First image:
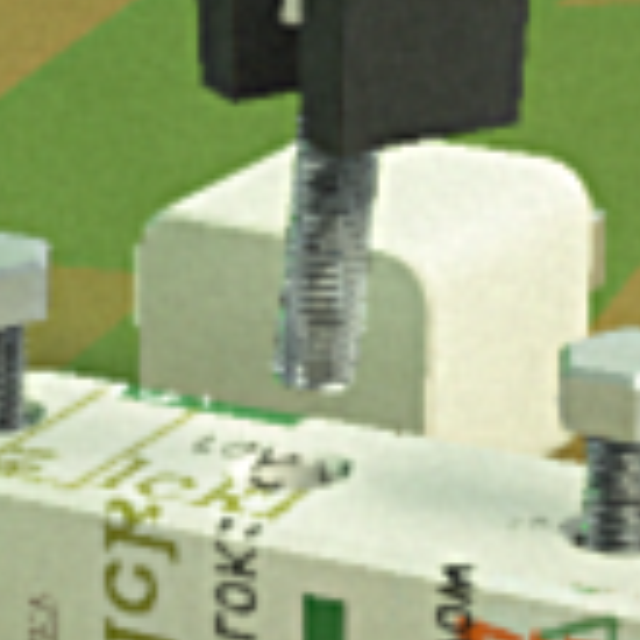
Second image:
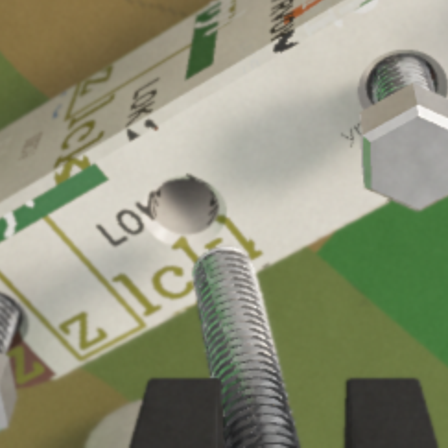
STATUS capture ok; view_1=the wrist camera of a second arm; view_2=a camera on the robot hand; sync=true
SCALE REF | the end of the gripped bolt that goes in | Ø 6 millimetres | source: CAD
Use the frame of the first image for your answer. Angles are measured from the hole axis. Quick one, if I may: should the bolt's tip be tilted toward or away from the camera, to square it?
Toward

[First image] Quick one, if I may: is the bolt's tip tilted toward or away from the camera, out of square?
Away

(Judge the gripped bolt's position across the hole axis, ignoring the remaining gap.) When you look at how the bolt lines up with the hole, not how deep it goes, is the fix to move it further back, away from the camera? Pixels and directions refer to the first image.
Yes

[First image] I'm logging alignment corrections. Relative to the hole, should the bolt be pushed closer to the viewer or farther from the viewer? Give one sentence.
It should be pushed farther from the viewer.

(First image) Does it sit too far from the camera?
No.

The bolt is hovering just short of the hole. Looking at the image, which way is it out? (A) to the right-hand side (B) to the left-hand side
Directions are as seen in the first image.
A

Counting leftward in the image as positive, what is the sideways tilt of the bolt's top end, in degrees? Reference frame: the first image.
-5.1°
